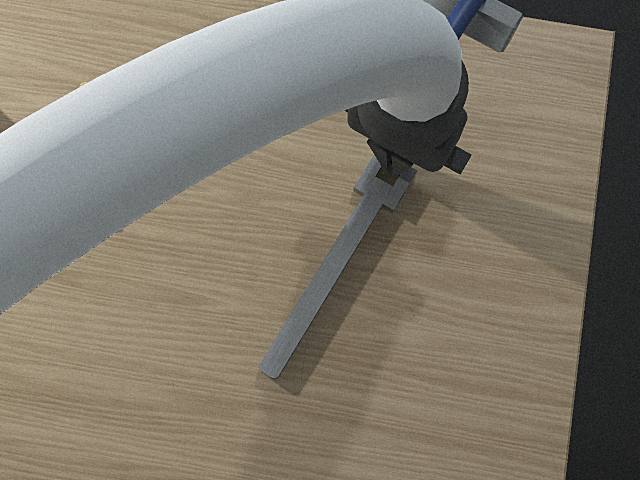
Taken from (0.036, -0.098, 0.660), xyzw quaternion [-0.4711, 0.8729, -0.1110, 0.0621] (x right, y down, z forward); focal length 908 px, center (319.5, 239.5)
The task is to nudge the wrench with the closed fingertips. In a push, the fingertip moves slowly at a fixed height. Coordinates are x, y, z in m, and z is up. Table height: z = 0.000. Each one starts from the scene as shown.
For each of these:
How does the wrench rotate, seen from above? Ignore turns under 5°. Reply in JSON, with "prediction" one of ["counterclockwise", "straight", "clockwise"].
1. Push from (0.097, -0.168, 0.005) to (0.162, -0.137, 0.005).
{"prediction": "clockwise"}
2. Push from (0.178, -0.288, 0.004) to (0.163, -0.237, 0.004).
{"prediction": "straight"}
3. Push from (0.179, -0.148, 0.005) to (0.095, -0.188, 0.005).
{"prediction": "counterclockwise"}
